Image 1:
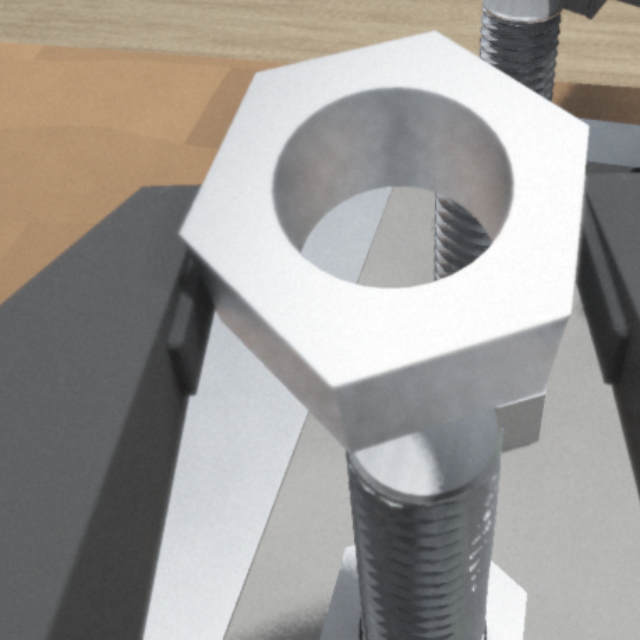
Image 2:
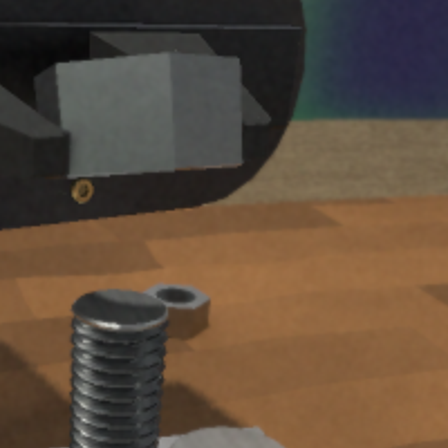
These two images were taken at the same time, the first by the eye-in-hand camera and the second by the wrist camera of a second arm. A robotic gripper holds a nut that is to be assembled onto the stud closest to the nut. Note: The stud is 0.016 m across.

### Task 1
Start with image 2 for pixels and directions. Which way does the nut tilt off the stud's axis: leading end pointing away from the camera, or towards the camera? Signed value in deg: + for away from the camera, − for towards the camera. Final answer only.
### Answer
-13

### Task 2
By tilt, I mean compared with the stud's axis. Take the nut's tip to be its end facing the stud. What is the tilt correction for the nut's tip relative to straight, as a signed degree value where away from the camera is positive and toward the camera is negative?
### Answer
+13°

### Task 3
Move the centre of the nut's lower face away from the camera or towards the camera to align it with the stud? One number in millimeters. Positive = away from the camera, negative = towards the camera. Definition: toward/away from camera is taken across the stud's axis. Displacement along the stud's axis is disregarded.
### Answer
-0.6

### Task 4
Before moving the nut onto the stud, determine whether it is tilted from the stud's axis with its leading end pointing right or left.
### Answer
right

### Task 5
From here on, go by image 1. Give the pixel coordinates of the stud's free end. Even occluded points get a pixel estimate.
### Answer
x=422, y=421

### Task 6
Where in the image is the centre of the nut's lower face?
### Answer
x=398, y=271

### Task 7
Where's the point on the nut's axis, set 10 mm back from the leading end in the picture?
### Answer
x=394, y=205

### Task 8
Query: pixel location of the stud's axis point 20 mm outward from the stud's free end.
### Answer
x=422, y=278

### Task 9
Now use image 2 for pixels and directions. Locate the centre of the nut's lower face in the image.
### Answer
x=141, y=172

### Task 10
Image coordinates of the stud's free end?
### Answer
x=120, y=306

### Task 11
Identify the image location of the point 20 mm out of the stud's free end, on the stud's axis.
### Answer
x=127, y=175

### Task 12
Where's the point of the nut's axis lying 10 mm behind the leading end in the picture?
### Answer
x=136, y=96

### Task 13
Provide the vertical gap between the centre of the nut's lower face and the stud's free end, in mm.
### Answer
20.3

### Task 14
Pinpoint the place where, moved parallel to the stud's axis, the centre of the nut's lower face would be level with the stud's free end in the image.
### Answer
x=133, y=305

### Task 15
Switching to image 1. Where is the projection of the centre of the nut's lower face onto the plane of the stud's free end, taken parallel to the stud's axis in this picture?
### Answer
x=401, y=416
